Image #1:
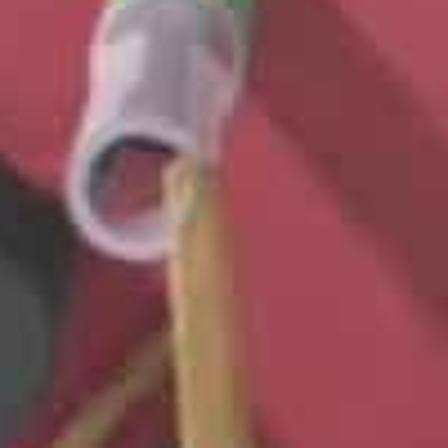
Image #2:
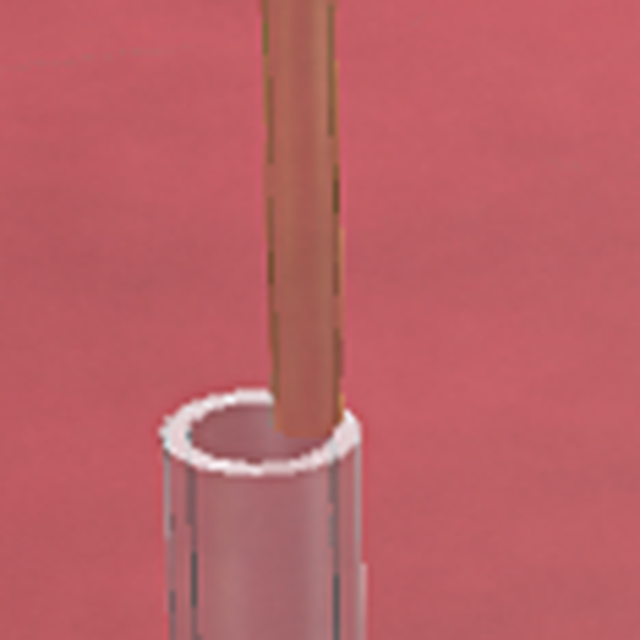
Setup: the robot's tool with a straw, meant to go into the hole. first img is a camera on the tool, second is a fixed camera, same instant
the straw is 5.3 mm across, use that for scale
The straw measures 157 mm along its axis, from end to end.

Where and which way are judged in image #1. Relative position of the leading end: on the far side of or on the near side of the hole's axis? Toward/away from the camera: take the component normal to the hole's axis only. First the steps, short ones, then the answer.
Image #1: leading end at (191, 180), hole at (139, 187)
Image #2: leading end at (307, 420), hole at (260, 432)
Let g be the gap along the axis, d the offset away from image #1's camera, and s the offset to the right in image #1
s ≈ 4.9 mm
In image #1 it looks -1.7 mm out along the axis: 0.32 g + 0.95 d - 0.03 s = -1.7
In image #2 it looks 0.8 mm out along the axis: 0.91 g - 0.07 d - 0.42 s = 0.8
Solving: g = 2.9 mm, d = -2.6 mm
Final answer: near side

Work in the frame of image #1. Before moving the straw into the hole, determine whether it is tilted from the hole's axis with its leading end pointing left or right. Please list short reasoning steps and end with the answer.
Leading end at (191, 180)
50 mm back along its center line: (215, 414)
If it were straight, that would be at (156, 395)
The difference has a component of 61.1 px right
At about 12.96 px/mm, that's 61.1 / 12.96 = 4.7 mm
Its back end leans asin(4.7 / 50) = 5° that way, so its leading end points left
Final answer: left
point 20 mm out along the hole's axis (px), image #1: (122, 260)
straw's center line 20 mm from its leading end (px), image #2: (302, 176)
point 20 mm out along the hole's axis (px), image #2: (253, 179)
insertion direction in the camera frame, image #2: [-0.02, 0.88, 0.47]
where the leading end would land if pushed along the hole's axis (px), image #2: (308, 456)
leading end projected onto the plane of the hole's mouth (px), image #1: (192, 170)
